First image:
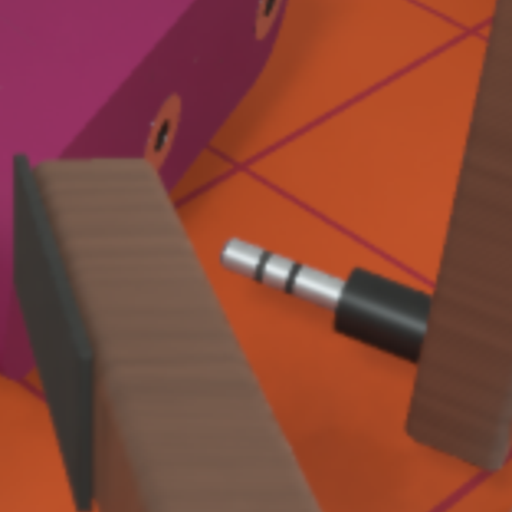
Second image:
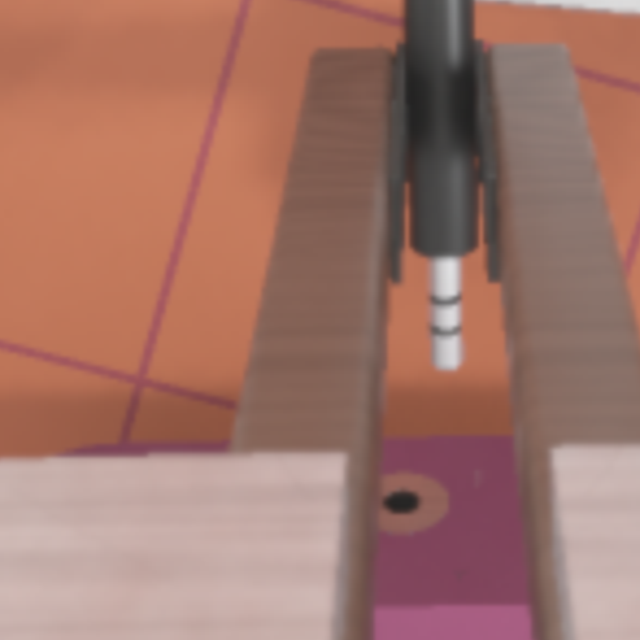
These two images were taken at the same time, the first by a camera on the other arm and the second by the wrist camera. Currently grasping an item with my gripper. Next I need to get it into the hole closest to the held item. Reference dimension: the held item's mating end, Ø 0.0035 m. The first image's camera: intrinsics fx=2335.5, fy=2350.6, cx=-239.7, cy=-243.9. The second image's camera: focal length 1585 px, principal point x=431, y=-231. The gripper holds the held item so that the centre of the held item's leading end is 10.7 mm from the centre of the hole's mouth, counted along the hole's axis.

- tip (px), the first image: x=224, y=251
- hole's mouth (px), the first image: x=161, y=135
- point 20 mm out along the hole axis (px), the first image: x=331, y=199
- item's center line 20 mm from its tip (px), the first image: x=399, y=320
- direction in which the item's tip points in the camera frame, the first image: [-0.85, -0.27, 0.46]
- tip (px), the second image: x=446, y=364
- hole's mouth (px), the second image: x=401, y=502
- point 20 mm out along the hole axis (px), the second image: x=397, y=324
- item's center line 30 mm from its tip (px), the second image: x=441, y=100
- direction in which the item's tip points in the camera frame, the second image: [0.02, 0.98, 0.17]
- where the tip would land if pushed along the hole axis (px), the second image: x=448, y=454
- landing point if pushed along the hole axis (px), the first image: x=135, y=216
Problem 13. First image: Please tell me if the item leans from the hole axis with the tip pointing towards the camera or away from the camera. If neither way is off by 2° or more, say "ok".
ok
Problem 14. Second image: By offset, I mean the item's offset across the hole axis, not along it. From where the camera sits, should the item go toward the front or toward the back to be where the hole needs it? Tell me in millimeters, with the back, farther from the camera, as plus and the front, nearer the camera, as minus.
-8.0 mm
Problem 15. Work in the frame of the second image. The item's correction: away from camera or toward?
Toward the camera.
